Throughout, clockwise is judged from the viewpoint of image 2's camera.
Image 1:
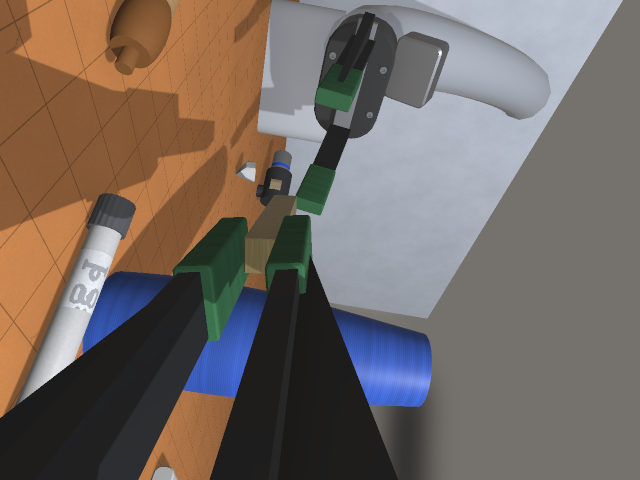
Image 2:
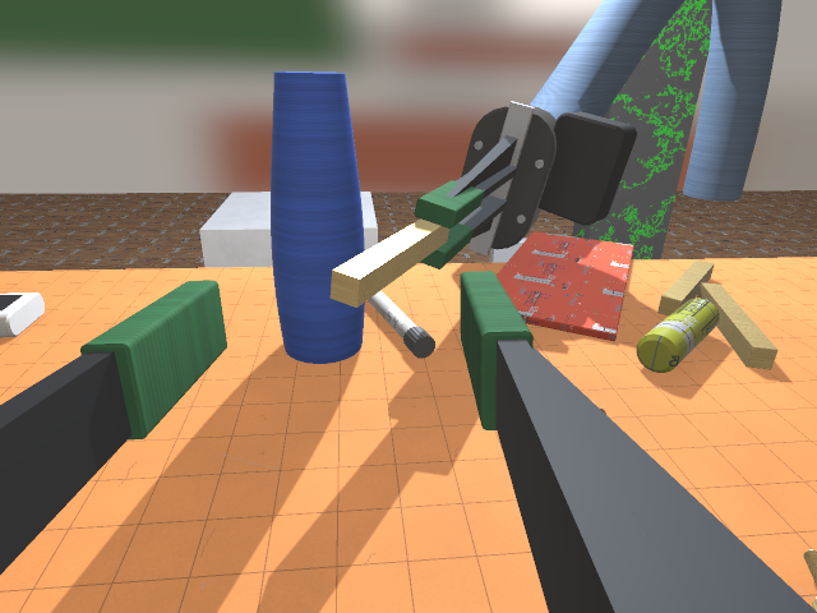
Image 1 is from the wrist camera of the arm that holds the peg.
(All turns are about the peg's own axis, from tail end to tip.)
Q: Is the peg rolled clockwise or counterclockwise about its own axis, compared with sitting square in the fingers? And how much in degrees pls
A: counterclockwise, 5 degrees
